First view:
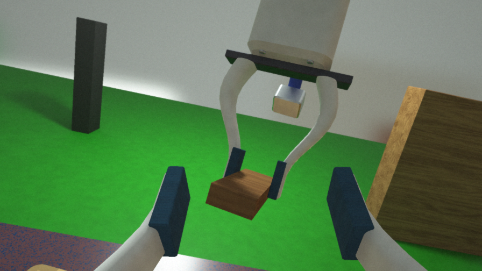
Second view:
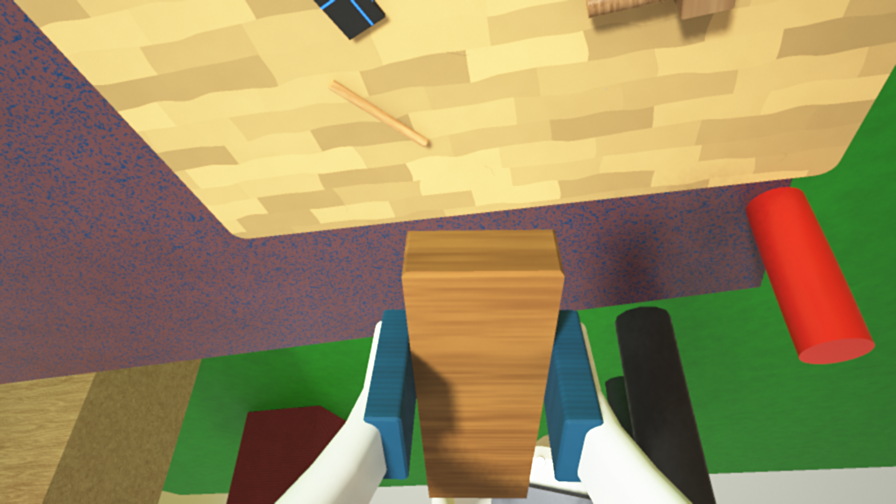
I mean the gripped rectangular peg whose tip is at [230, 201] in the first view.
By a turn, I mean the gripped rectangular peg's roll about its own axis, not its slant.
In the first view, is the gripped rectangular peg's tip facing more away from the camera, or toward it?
Toward
